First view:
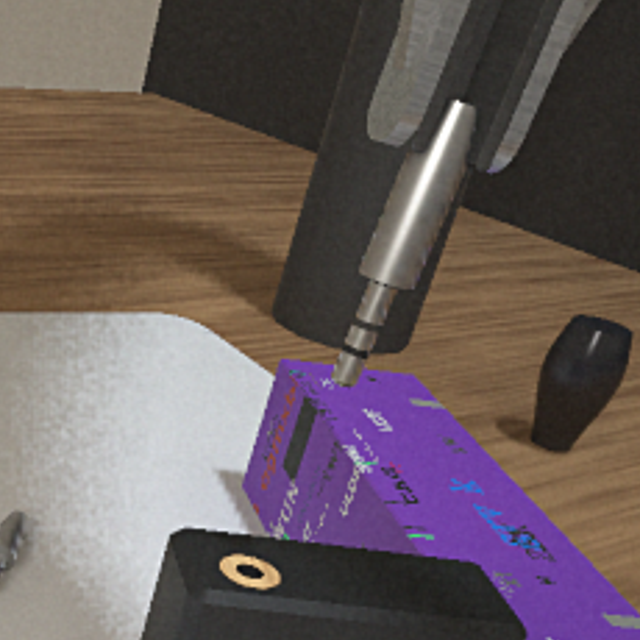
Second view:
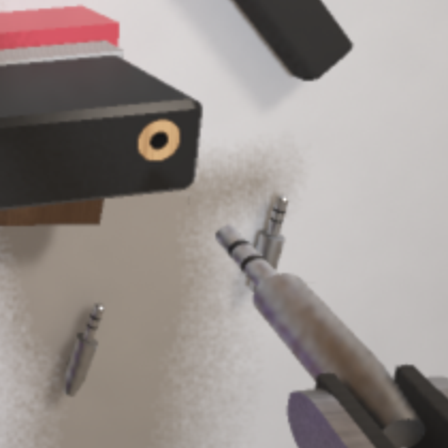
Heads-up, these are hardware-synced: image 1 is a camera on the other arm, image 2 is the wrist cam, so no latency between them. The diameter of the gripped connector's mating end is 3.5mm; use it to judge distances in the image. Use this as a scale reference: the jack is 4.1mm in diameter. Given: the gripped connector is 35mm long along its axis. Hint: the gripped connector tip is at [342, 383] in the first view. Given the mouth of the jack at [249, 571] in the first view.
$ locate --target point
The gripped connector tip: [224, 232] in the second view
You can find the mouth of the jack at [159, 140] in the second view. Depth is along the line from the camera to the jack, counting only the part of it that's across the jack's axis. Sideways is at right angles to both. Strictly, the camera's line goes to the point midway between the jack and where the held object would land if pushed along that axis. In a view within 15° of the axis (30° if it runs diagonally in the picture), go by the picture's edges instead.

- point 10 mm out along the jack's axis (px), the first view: [269, 509]
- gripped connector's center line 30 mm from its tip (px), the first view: [441, 150]
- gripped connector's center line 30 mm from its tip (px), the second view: [364, 391]
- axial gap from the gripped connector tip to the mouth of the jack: 28 mm
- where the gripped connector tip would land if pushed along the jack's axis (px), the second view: [132, 156]
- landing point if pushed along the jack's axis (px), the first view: [280, 565]
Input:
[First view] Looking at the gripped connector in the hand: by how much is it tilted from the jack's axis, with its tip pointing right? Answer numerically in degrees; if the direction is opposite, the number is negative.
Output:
-4
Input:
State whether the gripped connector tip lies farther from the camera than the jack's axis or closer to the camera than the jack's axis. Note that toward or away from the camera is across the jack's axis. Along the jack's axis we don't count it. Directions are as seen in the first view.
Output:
farther
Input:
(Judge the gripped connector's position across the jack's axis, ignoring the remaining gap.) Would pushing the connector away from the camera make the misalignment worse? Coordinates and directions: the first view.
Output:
Yes
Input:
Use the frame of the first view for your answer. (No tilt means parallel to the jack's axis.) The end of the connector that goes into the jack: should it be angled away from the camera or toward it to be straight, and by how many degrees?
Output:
Away from the camera, 6°
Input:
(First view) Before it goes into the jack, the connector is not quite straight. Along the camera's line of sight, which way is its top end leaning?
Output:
Away from the camera
